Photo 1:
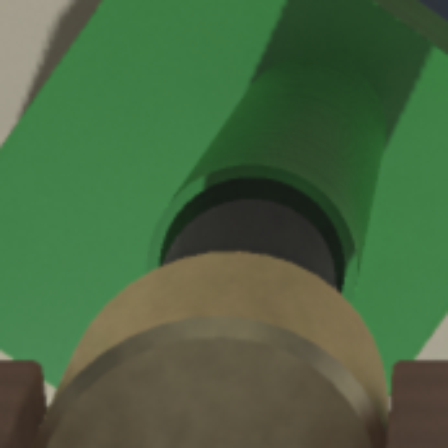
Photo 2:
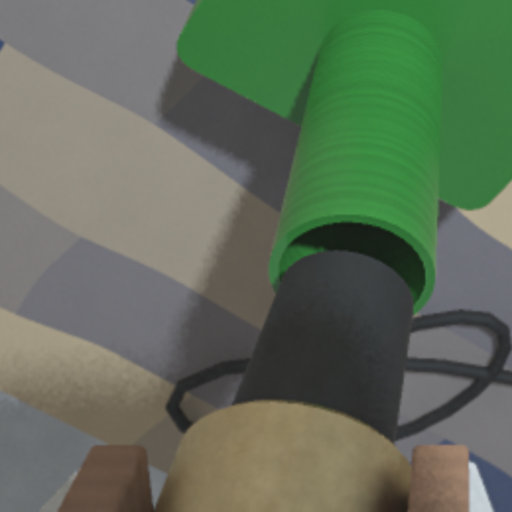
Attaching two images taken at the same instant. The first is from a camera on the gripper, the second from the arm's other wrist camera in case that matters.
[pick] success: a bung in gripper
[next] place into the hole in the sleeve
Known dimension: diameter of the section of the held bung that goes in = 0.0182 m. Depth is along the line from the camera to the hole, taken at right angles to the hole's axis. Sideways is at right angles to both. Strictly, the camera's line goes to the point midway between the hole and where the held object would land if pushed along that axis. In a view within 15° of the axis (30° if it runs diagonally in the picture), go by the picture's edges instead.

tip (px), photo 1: [248, 284]
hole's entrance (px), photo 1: [252, 268]
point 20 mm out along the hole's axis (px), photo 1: [212, 362]
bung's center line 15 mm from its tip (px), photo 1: [235, 356]
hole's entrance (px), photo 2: [352, 276]
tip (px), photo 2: [346, 299]
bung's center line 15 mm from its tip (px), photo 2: [319, 403]
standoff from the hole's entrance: 4 mm
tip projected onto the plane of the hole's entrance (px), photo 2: [349, 276]
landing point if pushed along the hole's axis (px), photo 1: [255, 268]
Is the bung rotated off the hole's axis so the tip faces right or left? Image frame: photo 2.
right
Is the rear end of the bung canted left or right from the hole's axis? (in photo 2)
left
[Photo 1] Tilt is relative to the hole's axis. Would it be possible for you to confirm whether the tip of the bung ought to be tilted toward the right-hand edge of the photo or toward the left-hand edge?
It ought to be tilted toward the right-hand edge.
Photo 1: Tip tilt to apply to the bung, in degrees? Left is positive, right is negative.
-5.3°
